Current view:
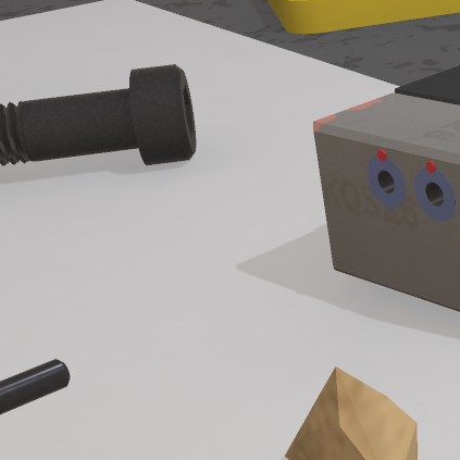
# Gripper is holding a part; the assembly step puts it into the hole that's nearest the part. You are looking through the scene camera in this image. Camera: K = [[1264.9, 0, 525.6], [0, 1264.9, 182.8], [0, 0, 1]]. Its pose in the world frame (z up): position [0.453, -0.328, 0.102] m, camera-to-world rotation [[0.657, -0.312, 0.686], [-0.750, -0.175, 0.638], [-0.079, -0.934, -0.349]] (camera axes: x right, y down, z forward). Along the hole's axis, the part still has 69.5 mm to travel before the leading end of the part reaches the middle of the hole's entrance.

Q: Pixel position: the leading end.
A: (64, 371)
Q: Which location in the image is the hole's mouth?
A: (434, 194)
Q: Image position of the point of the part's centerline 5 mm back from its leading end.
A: (28, 386)
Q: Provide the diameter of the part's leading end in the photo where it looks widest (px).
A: 21
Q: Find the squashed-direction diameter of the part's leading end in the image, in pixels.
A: 8
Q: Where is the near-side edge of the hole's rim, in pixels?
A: (442, 190)
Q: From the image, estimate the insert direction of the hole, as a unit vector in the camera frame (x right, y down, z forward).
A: [0.66, -0.31, 0.69]
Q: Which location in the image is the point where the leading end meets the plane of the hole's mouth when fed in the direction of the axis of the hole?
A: (435, 202)
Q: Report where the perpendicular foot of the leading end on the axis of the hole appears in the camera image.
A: (62, 361)
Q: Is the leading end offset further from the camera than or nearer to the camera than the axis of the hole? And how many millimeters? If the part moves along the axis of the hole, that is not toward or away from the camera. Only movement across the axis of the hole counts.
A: 1 mm further
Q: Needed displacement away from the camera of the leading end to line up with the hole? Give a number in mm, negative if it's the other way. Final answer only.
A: -1
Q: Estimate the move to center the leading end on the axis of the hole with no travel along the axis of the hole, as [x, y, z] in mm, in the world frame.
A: [0.0, -0.1, 1.4]
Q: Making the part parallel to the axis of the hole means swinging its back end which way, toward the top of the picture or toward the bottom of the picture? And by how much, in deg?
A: 2 degrees down
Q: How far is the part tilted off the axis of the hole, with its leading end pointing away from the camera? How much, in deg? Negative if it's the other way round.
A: -2
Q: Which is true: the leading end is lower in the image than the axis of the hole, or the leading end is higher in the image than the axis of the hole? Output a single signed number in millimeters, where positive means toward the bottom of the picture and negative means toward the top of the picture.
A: 1
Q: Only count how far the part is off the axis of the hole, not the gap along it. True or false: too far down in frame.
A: True
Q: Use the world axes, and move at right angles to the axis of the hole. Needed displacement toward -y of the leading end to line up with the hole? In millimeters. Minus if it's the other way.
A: 0
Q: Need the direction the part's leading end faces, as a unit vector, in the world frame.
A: [1.00, -0.05, -0.02]
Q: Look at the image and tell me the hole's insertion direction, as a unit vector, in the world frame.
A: [1.00, 0.00, 0.00]
